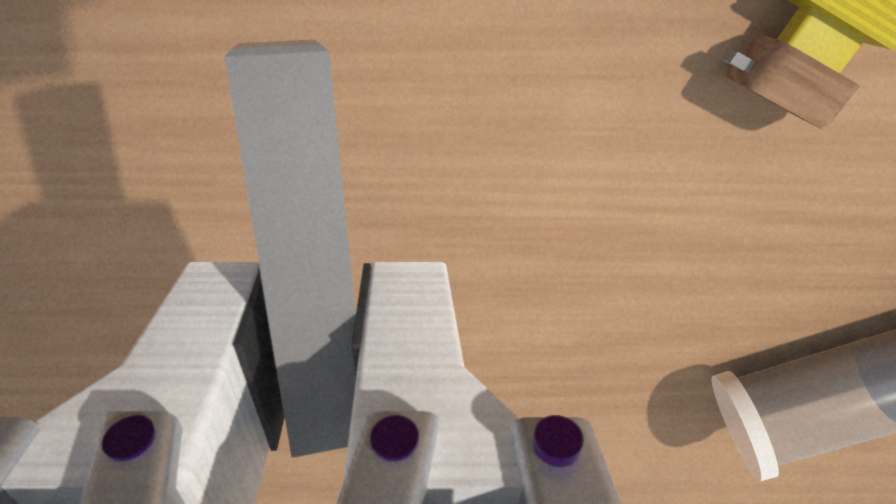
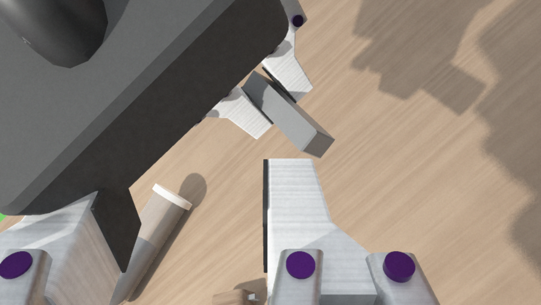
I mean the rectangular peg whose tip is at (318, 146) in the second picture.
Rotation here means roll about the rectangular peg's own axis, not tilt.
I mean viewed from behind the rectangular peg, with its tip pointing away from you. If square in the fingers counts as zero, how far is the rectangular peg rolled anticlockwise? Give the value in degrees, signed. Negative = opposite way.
-14
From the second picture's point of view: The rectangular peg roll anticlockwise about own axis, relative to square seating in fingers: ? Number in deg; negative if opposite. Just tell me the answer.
14
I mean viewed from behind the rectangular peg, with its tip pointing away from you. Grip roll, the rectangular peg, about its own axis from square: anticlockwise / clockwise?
Clockwise
